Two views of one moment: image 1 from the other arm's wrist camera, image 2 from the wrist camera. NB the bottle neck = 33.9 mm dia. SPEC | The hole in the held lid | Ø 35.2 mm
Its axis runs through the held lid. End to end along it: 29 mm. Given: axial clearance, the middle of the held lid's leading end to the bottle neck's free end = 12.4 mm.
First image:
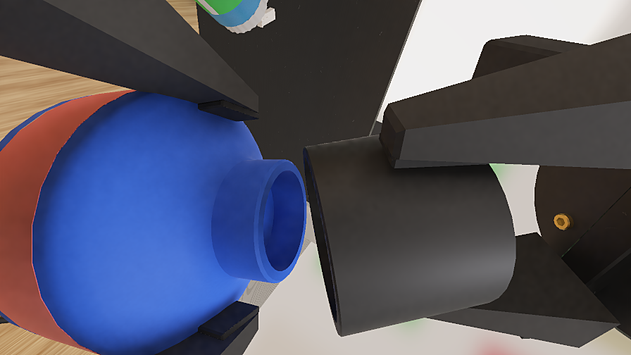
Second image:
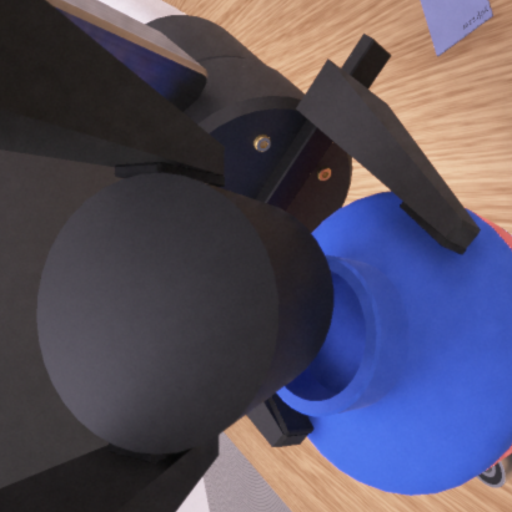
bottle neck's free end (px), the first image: [287, 219]
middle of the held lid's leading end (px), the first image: [318, 234]
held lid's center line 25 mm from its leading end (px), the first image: [423, 214]
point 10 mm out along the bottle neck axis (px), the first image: [321, 221]
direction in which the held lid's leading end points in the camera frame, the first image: [-0.98, 0.17, -0.08]
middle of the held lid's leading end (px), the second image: [241, 296]
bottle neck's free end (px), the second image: [311, 332]
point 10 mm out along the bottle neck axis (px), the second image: [278, 332]
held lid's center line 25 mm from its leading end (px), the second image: [166, 307]
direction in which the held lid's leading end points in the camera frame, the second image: [0.25, 0.07, 0.97]
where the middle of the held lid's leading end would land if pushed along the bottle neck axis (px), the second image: [283, 299]
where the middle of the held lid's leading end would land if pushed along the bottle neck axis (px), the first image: [268, 230]
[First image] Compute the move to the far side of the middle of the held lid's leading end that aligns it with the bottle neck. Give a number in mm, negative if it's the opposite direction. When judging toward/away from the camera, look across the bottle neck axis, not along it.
10.8
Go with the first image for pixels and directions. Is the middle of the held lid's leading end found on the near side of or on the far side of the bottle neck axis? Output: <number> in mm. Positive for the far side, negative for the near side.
-10.8
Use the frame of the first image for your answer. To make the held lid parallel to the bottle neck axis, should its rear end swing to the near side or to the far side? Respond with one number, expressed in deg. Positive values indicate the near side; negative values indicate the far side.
20
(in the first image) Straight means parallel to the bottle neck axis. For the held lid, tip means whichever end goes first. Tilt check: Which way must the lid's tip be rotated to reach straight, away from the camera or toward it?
The tip must be rotated 20° away from the camera.
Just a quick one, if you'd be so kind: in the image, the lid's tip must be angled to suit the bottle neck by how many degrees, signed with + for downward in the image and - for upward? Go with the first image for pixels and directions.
-15°
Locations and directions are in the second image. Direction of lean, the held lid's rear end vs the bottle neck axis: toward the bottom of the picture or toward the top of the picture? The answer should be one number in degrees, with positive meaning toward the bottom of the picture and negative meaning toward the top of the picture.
7
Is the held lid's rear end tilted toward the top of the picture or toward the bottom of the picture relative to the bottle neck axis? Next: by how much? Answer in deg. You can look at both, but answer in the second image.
down, 7 degrees
